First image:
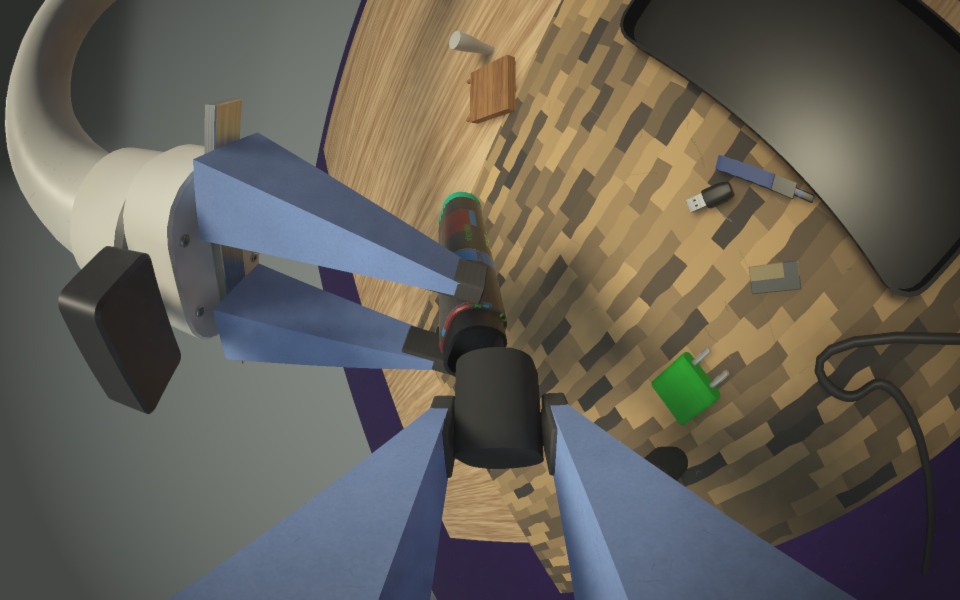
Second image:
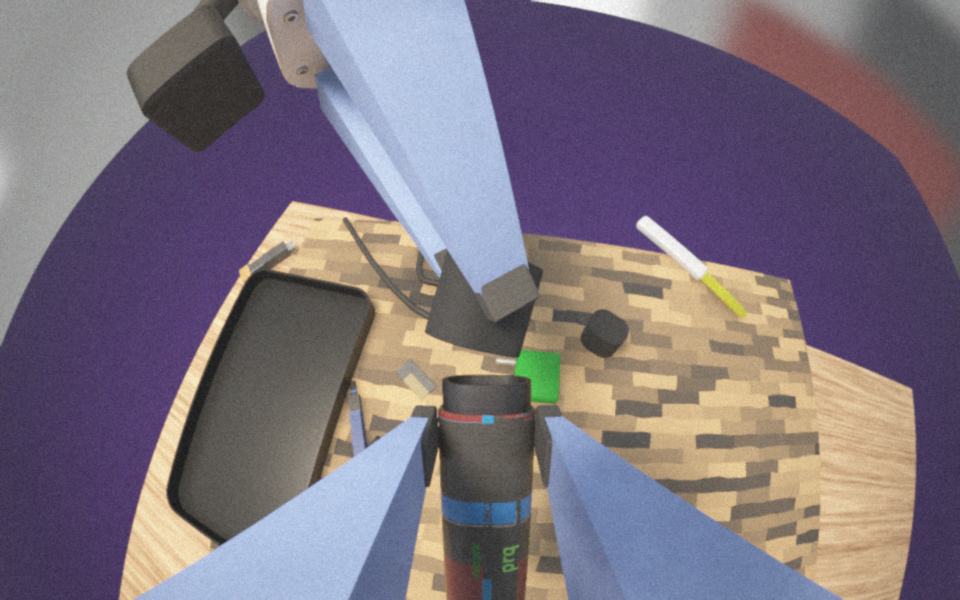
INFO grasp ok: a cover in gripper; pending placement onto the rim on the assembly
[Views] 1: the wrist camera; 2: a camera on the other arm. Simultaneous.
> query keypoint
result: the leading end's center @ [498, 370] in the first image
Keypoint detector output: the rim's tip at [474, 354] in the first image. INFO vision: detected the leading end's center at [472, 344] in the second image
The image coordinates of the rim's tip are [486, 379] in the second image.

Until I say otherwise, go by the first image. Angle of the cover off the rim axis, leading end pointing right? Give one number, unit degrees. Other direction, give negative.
7
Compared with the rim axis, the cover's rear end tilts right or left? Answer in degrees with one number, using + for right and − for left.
-7
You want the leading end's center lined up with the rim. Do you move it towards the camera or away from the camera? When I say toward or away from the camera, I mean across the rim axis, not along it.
Away
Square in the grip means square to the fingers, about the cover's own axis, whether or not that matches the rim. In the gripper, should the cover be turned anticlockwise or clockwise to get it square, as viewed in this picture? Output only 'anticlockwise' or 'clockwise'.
clockwise
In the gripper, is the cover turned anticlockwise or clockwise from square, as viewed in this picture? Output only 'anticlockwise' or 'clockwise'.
anticlockwise
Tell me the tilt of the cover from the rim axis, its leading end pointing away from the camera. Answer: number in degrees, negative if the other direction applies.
-14
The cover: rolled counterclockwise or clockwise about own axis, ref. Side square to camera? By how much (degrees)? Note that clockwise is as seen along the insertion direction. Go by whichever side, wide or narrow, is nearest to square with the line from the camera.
13° counterclockwise
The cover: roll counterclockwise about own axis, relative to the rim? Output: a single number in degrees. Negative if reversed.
36
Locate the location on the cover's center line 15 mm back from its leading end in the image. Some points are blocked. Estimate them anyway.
[499, 413]
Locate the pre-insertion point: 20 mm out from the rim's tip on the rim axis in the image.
[480, 400]
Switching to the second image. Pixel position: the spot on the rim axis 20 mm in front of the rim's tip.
[487, 315]
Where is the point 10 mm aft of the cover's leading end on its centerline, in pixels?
[480, 315]
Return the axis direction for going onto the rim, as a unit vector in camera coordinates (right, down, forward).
[0.00, 1.00, -0.02]
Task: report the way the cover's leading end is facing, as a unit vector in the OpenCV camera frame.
[-0.27, 0.96, 0.00]
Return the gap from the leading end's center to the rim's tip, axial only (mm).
10.4
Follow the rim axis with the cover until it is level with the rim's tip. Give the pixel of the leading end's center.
[472, 376]
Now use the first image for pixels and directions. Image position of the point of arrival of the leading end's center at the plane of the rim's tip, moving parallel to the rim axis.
[494, 347]
